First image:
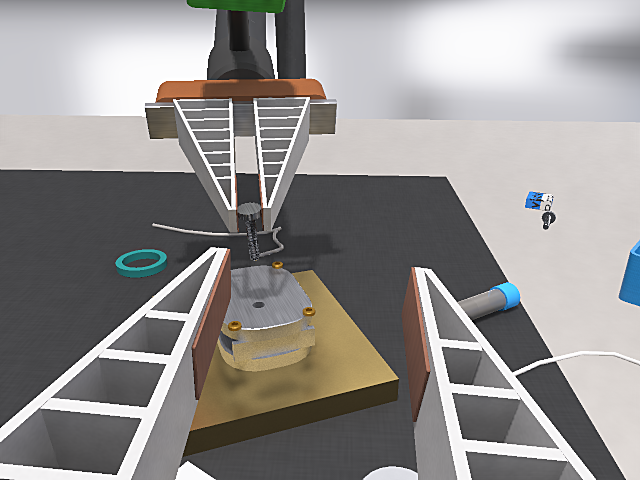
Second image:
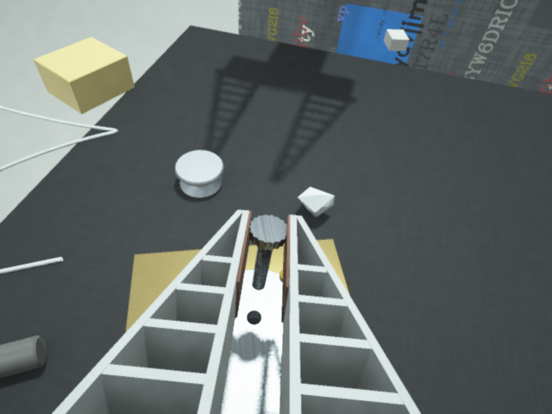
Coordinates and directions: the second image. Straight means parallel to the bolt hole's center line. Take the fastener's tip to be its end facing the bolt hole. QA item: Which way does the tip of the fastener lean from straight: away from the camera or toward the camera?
The tip leans 8° toward the camera.

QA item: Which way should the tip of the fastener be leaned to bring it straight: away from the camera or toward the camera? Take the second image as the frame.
The tip should be leaned 8° away from the camera.

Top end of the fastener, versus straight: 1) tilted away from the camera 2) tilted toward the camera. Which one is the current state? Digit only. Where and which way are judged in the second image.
1

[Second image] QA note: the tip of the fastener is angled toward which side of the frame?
Left

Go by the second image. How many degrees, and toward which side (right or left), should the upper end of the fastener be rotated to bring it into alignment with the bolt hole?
4° to the left

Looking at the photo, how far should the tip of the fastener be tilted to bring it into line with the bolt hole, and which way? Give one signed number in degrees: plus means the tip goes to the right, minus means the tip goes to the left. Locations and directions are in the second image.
4°

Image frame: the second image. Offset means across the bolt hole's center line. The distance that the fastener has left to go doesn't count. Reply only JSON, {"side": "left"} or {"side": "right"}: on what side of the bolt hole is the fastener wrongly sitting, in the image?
{"side": "right"}

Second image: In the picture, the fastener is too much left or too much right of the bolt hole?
Too much right

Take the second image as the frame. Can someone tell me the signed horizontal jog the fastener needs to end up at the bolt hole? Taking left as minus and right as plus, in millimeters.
-1 mm
